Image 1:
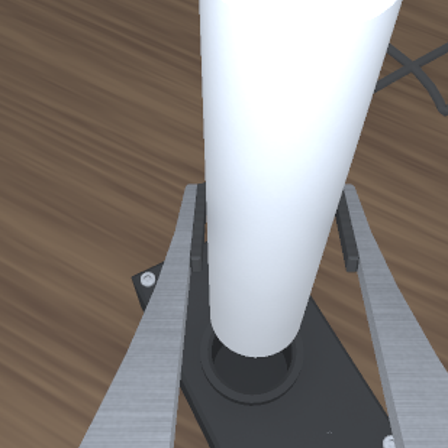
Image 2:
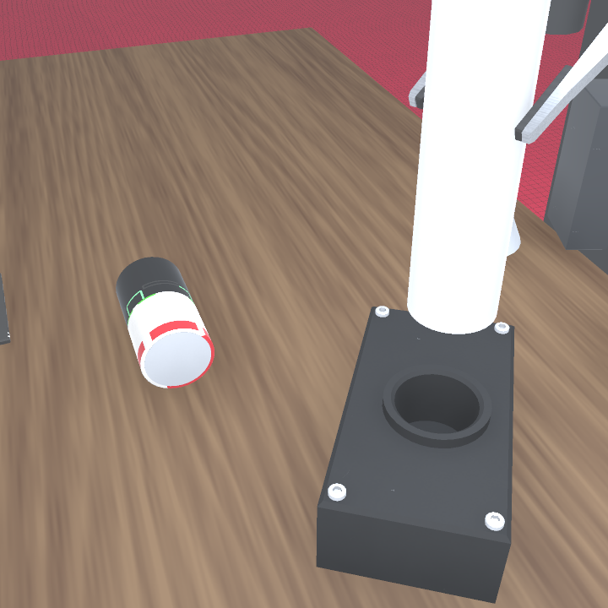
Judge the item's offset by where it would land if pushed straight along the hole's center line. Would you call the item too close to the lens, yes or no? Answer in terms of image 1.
Yes
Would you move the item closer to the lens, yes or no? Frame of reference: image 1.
No
